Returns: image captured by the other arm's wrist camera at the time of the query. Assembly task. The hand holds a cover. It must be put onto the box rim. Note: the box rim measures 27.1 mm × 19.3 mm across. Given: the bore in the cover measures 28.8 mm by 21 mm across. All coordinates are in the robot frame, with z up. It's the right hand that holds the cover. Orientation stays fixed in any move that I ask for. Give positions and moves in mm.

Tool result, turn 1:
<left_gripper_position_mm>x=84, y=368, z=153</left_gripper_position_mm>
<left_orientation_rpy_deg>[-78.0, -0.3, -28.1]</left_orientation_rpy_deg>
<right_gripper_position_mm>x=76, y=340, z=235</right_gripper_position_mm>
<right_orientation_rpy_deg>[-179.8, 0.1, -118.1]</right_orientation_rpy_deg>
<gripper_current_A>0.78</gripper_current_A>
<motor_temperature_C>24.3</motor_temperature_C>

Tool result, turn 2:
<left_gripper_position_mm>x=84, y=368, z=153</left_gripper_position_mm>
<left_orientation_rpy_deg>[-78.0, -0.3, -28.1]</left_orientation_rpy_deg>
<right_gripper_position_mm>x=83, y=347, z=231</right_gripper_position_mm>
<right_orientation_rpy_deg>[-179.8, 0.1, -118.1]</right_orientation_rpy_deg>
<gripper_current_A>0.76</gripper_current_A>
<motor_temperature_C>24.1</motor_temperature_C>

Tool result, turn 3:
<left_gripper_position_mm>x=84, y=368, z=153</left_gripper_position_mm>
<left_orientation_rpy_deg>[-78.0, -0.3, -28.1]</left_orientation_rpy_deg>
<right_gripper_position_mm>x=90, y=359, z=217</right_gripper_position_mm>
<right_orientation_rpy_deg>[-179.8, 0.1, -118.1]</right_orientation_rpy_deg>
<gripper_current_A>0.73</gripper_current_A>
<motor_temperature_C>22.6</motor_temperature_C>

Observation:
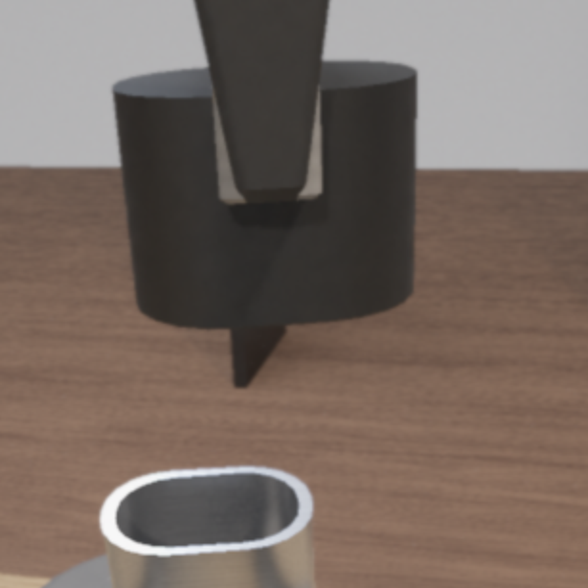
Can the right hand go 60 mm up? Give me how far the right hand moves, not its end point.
x=0, y=0, z=60
